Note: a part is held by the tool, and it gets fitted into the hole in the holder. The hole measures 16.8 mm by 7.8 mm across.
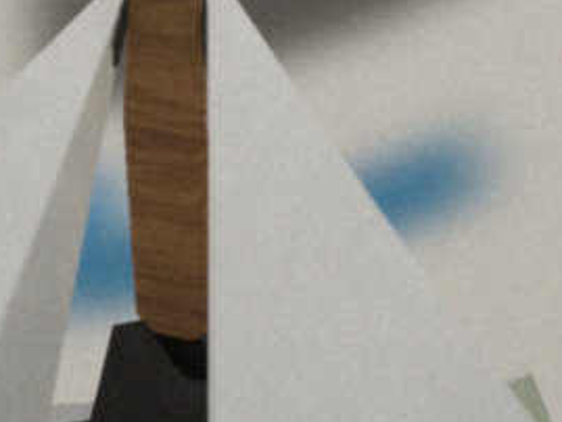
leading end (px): (176, 329)
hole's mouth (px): (185, 350)
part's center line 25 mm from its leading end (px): (172, 232)
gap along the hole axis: 1.2 mm
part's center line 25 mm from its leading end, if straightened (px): (204, 236)
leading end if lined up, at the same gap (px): (187, 346)
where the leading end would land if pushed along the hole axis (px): (175, 333)
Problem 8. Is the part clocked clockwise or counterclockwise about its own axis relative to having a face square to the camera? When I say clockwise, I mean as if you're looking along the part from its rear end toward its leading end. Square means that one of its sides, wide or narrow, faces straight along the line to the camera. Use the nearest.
clockwise
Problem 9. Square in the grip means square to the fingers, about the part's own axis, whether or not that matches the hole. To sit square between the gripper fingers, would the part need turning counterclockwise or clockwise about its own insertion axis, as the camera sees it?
Counterclockwise
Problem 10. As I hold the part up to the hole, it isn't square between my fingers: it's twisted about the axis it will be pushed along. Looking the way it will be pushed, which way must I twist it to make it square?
Counterclockwise
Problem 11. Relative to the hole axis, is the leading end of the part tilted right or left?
right
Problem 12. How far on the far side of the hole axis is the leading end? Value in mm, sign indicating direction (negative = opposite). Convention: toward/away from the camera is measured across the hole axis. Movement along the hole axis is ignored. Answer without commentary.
3.8
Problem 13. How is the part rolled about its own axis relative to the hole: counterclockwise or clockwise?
counterclockwise
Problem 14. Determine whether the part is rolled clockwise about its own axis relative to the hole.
no
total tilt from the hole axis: 12°
